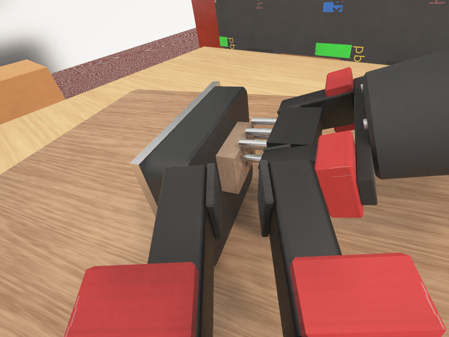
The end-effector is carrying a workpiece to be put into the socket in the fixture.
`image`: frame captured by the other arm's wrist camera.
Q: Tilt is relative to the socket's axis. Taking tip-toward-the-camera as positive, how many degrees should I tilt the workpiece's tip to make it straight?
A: 6 degrees
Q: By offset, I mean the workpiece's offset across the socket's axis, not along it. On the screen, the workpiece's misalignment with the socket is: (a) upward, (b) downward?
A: (a) upward
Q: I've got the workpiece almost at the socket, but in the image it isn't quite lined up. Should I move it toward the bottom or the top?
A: bottom
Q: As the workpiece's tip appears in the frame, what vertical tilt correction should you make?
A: Tip tilted up
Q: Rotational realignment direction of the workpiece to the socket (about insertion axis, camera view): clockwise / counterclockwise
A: clockwise
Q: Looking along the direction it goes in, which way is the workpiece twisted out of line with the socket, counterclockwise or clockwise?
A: It's twisted 4° counterclockwise out of line.
